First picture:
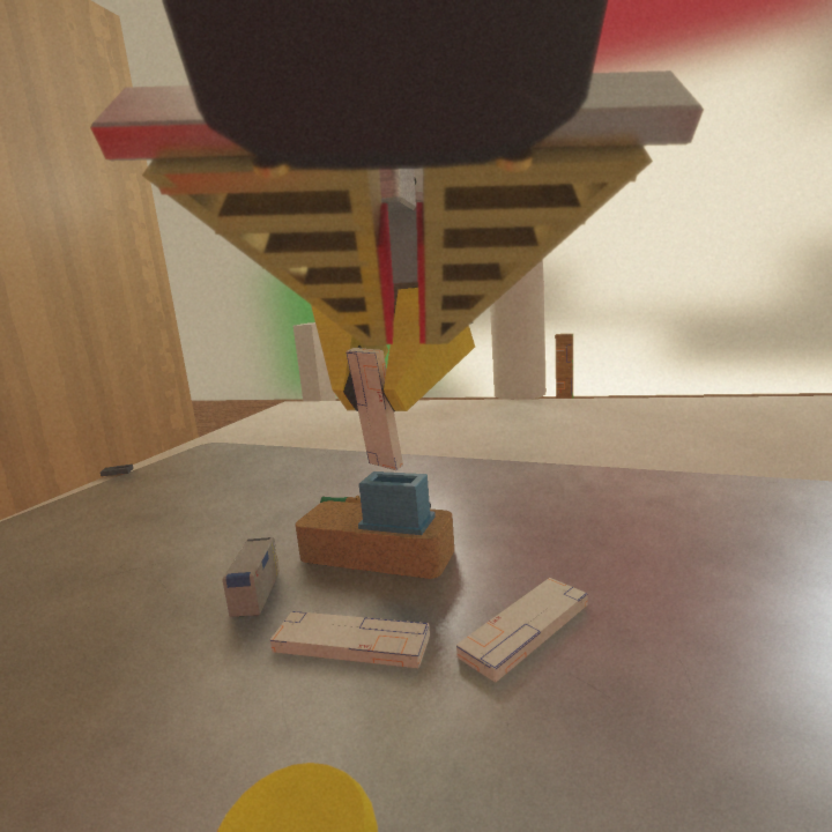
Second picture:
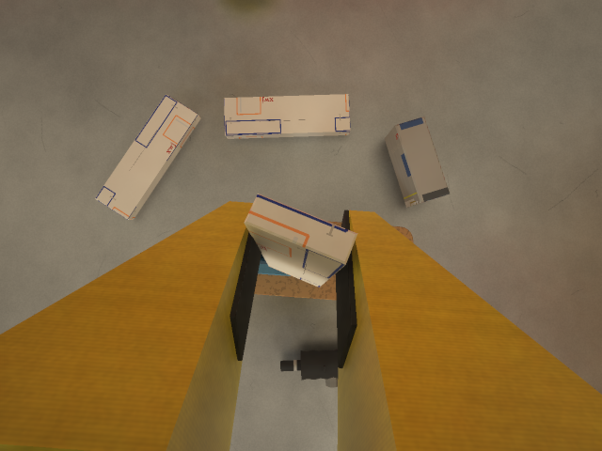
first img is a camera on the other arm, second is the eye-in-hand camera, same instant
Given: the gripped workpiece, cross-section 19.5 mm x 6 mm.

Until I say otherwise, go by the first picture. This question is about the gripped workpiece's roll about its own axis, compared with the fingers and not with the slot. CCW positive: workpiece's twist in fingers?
-18°

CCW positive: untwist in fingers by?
+18°

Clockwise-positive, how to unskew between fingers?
-18°

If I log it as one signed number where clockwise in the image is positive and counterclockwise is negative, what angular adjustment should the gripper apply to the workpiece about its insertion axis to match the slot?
-18°

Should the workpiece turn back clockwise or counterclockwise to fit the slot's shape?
counterclockwise

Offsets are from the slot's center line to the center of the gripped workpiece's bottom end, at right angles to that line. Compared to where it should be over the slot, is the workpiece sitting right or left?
left

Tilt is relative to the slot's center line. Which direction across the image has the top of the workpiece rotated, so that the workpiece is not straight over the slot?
Left

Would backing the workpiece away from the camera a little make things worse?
Yes

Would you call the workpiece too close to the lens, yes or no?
No

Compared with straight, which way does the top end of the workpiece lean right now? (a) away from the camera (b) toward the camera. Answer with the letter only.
b

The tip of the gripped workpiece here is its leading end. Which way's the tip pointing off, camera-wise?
Away from the camera.

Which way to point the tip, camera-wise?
Toward the camera.
